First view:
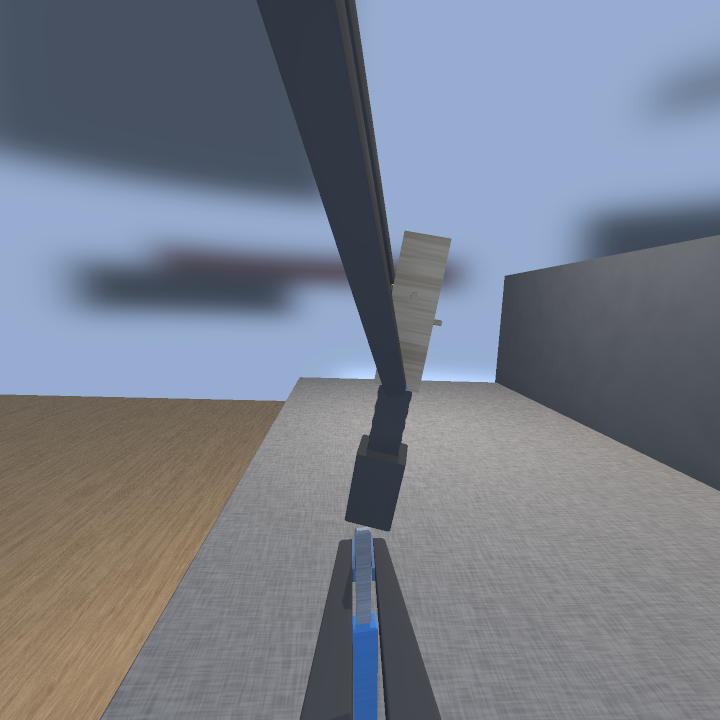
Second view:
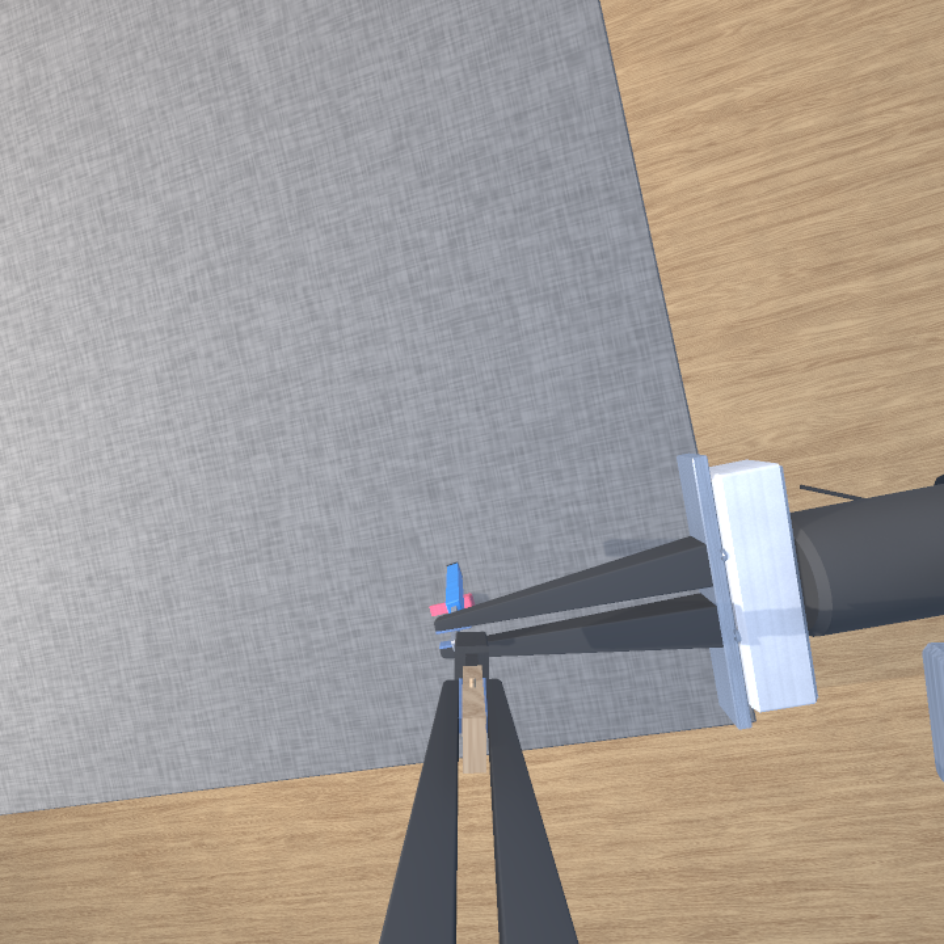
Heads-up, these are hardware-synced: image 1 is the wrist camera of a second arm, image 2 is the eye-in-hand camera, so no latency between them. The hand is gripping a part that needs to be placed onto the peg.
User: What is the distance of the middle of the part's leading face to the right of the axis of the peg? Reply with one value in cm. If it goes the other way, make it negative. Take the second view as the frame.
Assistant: 0.60
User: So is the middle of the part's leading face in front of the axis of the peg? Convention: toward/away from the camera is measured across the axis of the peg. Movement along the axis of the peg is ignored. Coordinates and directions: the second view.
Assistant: yes
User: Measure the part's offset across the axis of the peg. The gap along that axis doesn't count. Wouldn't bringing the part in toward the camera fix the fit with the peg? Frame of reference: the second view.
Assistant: No
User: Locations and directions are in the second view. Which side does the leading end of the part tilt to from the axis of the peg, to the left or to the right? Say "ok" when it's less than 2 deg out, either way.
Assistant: ok
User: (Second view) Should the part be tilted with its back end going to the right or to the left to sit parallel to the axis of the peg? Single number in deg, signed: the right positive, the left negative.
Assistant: 1
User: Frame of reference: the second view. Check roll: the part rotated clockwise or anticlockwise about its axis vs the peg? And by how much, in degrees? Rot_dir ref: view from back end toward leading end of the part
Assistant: clockwise, 18 deg
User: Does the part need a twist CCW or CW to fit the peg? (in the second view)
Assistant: It needs an 18° twist CCW.
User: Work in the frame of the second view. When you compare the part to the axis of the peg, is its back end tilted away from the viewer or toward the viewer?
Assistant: toward
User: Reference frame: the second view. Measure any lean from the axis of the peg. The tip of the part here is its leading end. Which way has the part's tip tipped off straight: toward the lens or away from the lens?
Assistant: Away from the lens, by 10°.
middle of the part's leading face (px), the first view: (369, 514)
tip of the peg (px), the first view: (362, 528)
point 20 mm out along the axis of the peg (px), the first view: (361, 481)
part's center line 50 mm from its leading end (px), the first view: (399, 372)
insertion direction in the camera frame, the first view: [0.01, 0.94, 0.35]
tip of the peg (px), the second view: (455, 647)
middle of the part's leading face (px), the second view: (471, 650)
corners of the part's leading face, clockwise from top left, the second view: (455, 631), (486, 631), (486, 670), (456, 670)
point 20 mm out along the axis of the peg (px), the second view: (456, 669)
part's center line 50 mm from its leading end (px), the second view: (472, 691)
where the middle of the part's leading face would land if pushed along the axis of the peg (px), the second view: (470, 639)
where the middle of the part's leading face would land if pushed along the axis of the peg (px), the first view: (369, 542)
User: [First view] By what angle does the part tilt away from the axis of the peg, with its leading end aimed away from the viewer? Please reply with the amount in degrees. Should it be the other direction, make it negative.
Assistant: 0
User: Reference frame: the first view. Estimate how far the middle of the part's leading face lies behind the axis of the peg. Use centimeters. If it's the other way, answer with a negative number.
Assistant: -0.63
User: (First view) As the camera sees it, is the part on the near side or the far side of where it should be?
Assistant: the near side
